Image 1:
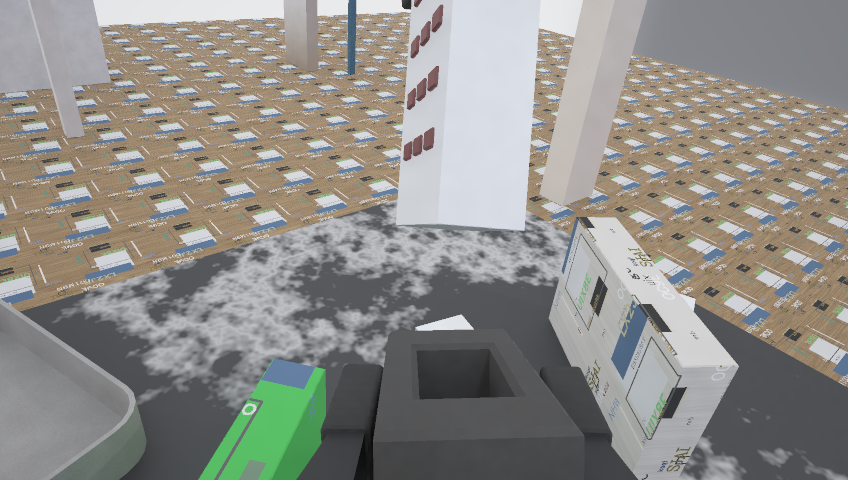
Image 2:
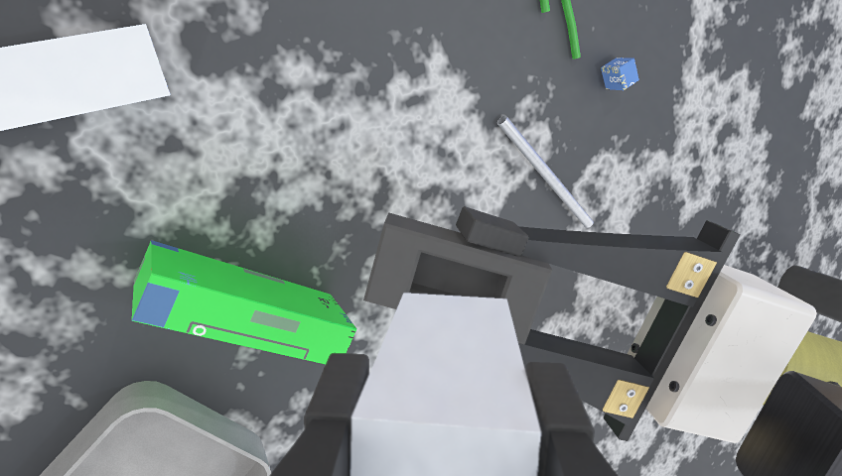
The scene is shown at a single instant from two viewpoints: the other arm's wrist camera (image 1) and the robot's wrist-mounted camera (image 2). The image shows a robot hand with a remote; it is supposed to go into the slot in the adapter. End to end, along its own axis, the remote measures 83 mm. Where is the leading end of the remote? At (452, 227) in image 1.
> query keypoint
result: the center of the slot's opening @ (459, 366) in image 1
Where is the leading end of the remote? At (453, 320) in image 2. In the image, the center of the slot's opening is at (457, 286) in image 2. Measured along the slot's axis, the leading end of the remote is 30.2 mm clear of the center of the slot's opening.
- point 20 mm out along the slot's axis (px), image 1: (458, 275)
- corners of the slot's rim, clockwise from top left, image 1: (416, 345), (489, 343), (517, 394), (419, 396)
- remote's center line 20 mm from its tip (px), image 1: (458, 136)
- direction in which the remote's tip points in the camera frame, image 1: [-0.07, 1.00, 0.00]
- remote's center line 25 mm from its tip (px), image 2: (451, 348)
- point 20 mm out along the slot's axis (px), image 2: (459, 307)
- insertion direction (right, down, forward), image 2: [0.04, -0.28, 0.96]
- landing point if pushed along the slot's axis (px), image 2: (452, 287)
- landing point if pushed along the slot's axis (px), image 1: (454, 363)

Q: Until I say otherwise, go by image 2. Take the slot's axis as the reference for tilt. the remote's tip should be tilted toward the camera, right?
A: yes

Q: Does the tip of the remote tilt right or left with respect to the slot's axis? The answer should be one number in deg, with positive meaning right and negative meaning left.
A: 2

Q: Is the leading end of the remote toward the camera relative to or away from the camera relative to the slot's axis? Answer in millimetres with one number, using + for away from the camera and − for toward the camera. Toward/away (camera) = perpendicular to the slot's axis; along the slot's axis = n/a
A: 0.3

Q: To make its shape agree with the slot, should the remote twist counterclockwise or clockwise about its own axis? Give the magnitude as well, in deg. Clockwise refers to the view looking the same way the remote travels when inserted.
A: 14° clockwise

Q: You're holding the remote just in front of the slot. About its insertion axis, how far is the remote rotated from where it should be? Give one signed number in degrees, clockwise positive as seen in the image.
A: -14°
